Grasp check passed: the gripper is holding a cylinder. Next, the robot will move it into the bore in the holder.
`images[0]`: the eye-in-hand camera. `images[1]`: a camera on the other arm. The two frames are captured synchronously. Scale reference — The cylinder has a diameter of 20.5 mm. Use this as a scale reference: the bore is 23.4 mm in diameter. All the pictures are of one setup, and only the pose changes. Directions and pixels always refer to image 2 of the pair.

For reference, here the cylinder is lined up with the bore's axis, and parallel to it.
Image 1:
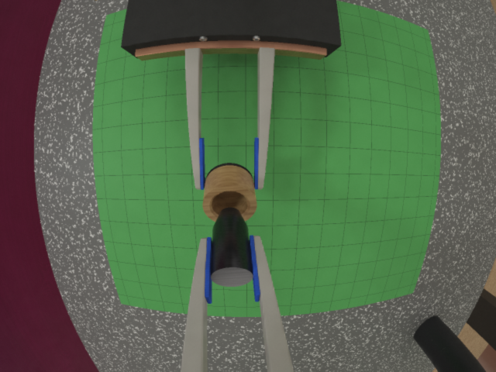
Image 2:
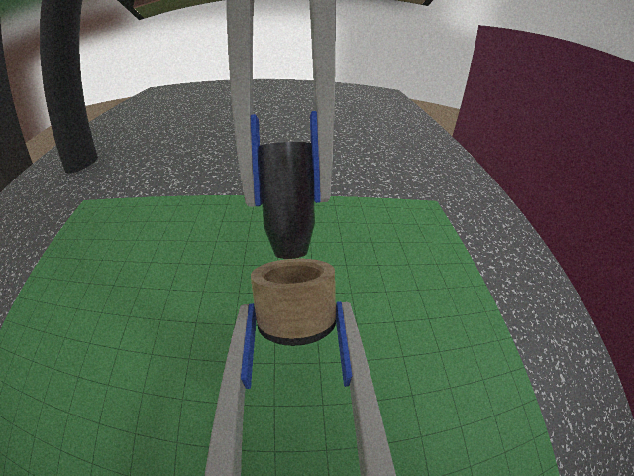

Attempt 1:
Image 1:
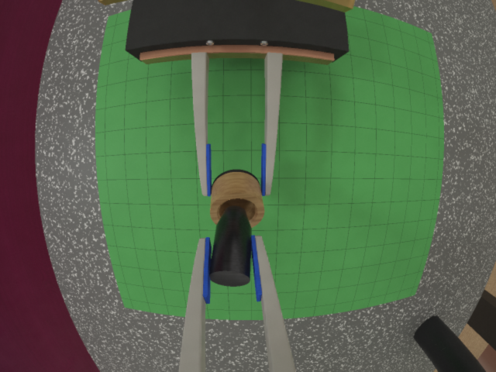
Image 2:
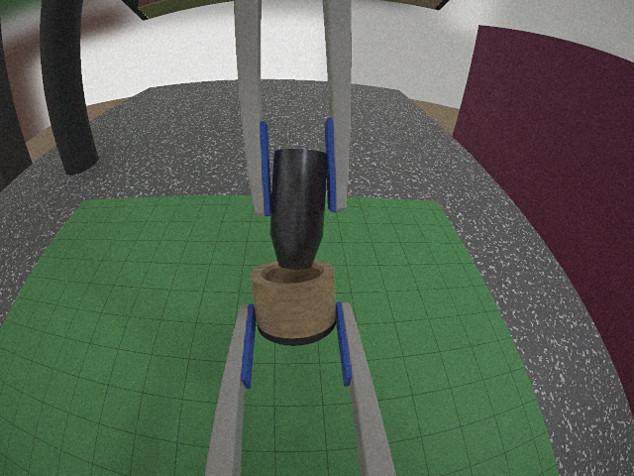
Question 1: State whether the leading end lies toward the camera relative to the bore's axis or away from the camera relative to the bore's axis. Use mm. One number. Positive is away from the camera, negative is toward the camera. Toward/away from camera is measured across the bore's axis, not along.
-5.0
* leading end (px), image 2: (295, 265)

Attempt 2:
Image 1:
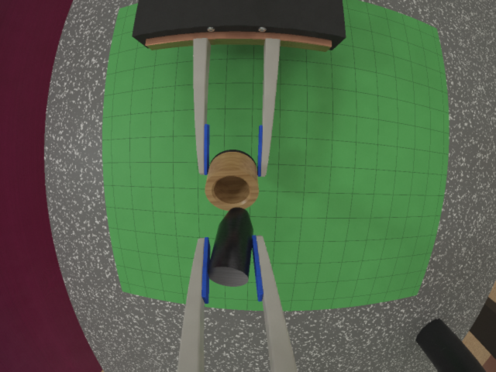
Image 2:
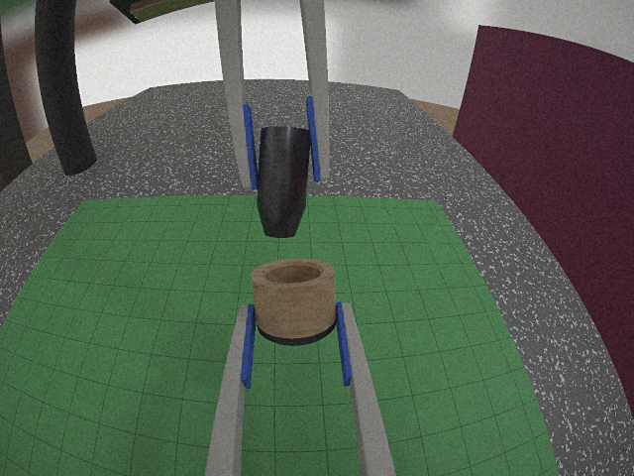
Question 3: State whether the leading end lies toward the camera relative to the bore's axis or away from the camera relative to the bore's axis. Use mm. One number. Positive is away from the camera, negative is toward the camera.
6.6
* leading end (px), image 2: (279, 234)

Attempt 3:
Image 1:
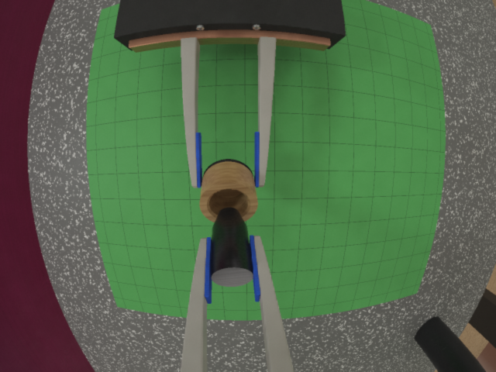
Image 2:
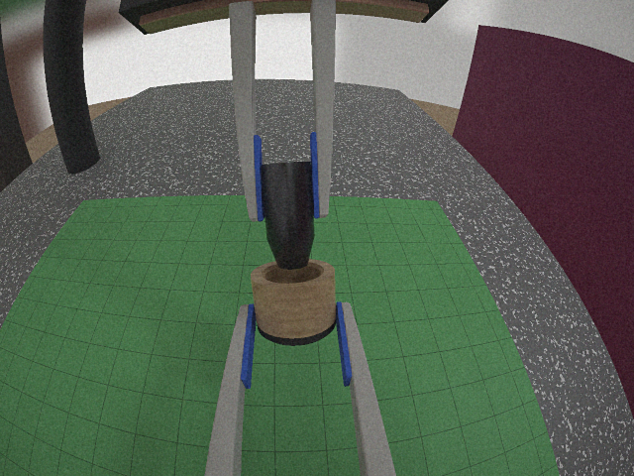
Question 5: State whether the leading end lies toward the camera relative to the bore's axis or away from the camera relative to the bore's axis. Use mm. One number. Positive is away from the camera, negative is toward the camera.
7.2
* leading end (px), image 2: (292, 264)
